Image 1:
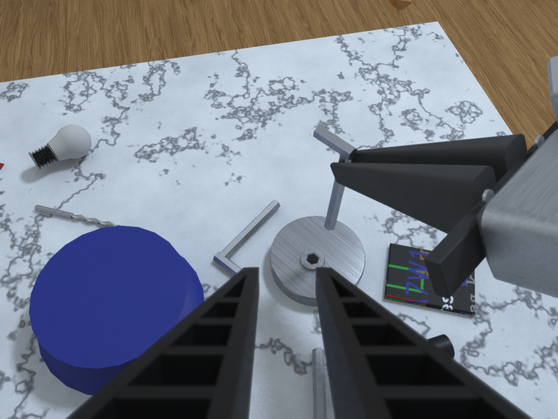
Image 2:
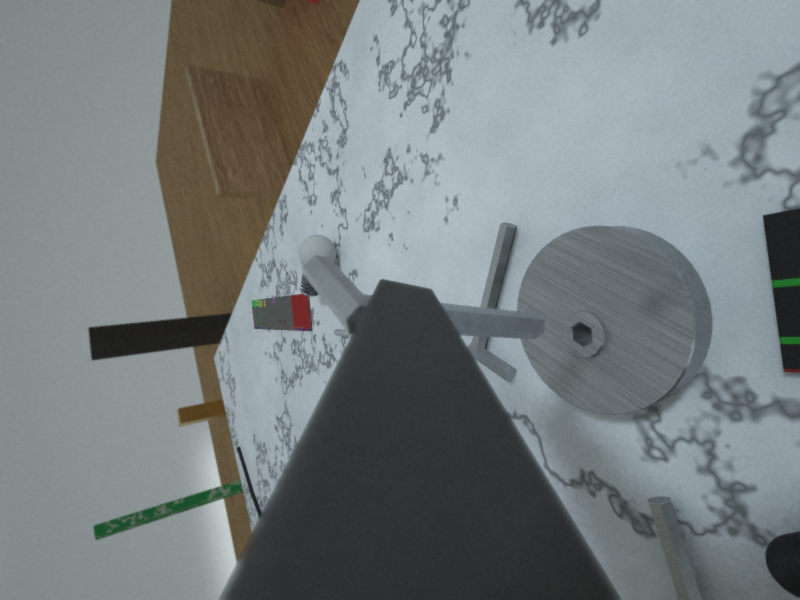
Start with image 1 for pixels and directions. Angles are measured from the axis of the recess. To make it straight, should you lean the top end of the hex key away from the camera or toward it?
toward

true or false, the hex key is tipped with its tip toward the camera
true

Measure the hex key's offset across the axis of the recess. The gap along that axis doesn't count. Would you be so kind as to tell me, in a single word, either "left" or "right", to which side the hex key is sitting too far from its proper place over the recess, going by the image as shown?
right

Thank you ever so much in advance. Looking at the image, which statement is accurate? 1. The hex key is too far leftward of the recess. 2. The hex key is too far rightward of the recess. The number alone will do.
2

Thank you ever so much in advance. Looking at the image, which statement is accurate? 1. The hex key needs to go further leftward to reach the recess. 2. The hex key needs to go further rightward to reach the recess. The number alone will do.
1

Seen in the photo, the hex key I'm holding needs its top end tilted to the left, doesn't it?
Yes

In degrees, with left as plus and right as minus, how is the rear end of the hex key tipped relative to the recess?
-2°

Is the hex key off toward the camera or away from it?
away

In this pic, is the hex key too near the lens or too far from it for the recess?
Too far
